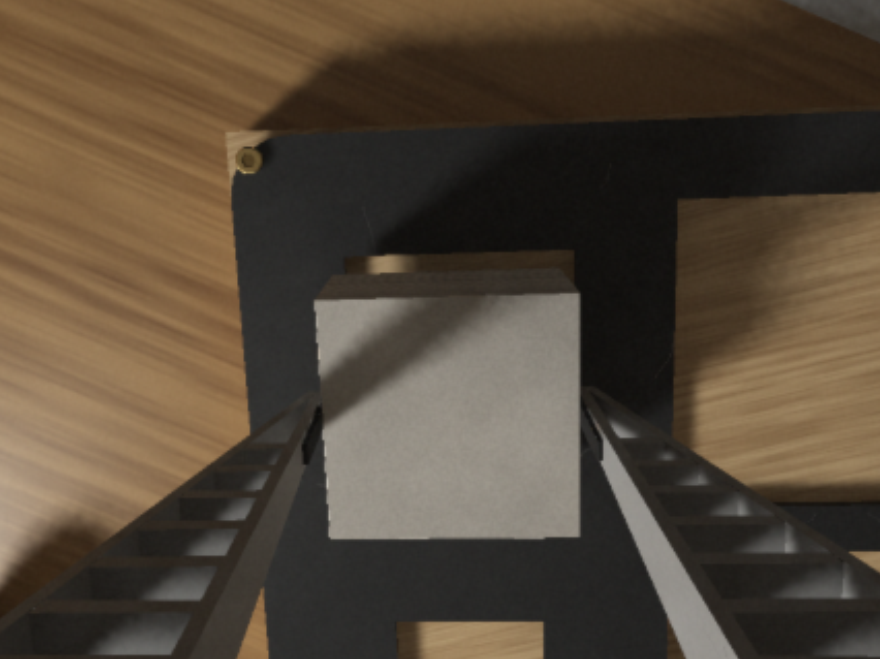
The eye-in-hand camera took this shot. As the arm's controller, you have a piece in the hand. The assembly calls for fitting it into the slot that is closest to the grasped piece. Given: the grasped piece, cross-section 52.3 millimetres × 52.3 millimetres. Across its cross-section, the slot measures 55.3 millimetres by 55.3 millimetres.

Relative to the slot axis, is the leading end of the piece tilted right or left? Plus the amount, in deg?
0 deg
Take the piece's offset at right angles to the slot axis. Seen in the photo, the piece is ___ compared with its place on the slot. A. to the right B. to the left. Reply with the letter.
B
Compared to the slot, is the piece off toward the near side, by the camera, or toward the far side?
Toward the far side, 1 mm.
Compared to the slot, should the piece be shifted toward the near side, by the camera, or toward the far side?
Toward the near side, 1 mm.
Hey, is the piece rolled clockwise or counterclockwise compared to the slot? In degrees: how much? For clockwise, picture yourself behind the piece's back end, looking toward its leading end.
0 deg
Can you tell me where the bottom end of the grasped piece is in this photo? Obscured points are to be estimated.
x=448, y=378
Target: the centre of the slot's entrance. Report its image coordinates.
x=461, y=364
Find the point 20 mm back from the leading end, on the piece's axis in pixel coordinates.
x=449, y=413
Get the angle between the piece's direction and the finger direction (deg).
0 deg
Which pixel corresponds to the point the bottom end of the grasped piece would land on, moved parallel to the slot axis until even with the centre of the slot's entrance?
x=448, y=370
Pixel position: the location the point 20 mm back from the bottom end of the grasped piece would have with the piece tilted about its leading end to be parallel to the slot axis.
x=449, y=413
